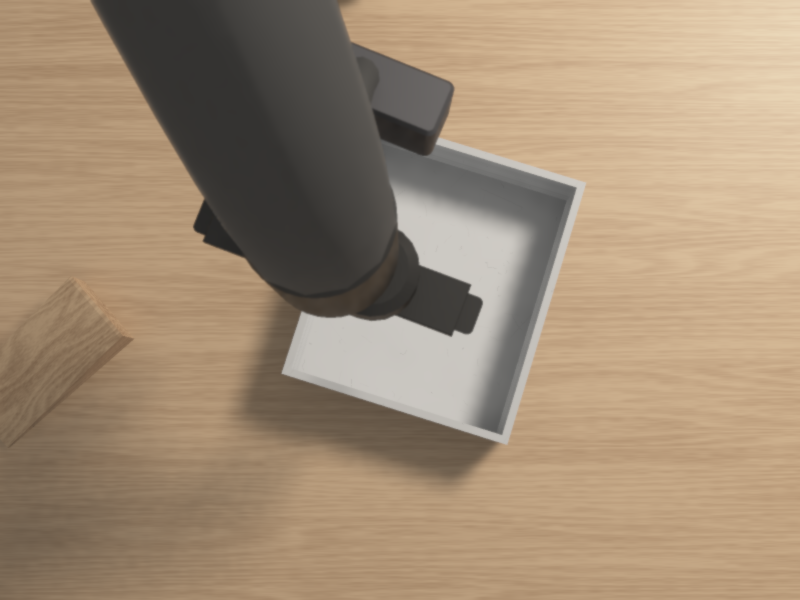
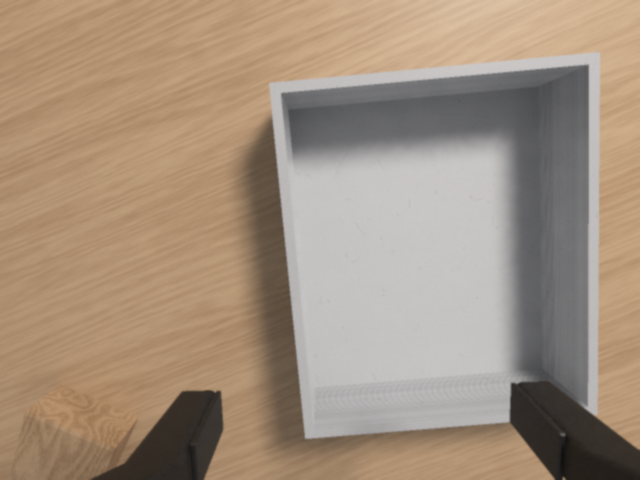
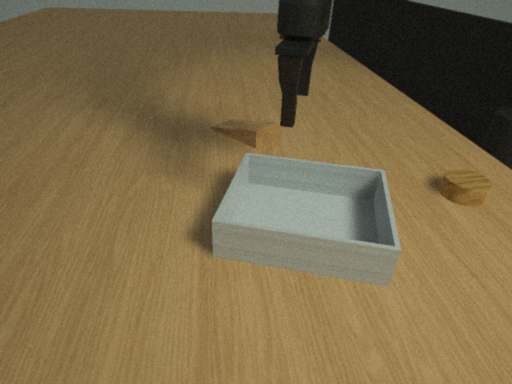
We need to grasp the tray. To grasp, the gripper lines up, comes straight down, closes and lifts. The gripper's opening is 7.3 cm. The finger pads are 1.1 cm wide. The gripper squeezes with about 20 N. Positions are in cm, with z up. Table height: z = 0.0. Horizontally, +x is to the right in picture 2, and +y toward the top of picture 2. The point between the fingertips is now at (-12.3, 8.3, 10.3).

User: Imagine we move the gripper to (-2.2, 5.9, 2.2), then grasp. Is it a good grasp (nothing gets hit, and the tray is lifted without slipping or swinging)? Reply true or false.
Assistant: true

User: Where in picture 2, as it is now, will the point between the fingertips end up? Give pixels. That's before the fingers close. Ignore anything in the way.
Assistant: (565, 358)

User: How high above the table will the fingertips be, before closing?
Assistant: 2.2 cm
